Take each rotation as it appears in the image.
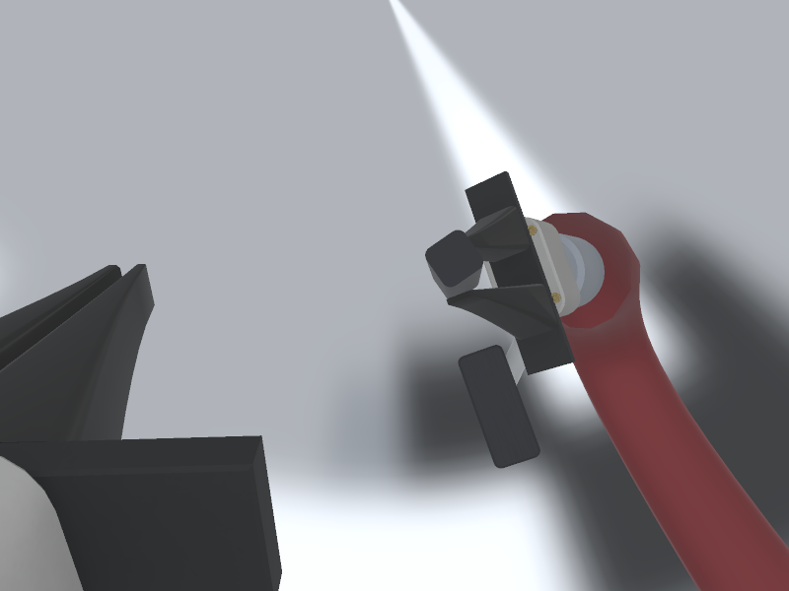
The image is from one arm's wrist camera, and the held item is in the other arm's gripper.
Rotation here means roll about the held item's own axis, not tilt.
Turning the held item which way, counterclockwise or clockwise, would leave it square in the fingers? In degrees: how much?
Clockwise, 17 deg
